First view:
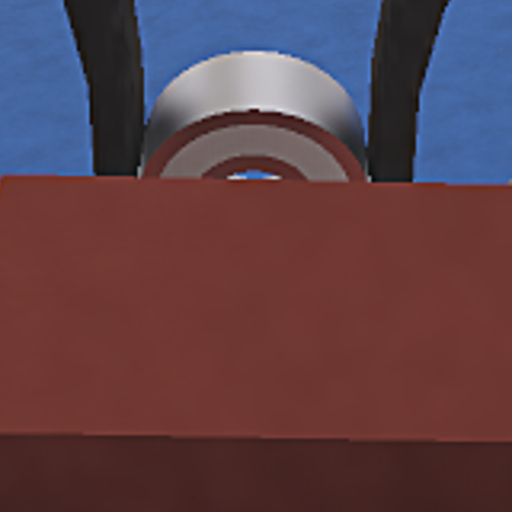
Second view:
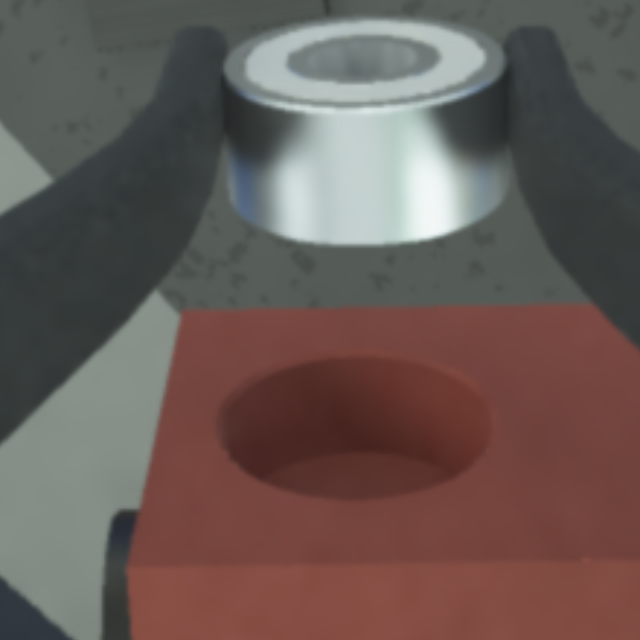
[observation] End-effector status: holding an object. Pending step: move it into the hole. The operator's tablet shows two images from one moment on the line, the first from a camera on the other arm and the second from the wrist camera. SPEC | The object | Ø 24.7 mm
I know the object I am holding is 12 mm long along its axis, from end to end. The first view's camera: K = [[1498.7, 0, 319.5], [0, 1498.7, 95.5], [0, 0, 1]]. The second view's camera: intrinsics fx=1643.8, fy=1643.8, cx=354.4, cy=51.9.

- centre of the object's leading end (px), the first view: [253, 208]
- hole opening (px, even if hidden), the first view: [227, 376]
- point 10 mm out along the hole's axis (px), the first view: [233, 305]
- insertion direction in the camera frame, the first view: [0.00, 0.53, -0.85]
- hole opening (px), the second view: [356, 418]
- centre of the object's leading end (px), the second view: [368, 183]
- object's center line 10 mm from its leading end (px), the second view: [364, 77]
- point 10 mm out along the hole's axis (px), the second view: [354, 323]
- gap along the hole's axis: 24 mm
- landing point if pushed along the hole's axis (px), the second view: [372, 425]
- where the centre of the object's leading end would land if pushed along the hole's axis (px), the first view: [243, 367]

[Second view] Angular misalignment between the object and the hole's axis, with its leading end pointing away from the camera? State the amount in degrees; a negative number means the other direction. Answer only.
0

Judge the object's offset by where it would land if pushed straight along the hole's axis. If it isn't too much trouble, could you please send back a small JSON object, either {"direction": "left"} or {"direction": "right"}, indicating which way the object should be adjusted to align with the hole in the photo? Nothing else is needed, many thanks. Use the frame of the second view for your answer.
{"direction": "left"}

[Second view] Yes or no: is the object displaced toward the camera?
Yes

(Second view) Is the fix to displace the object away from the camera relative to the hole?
Yes
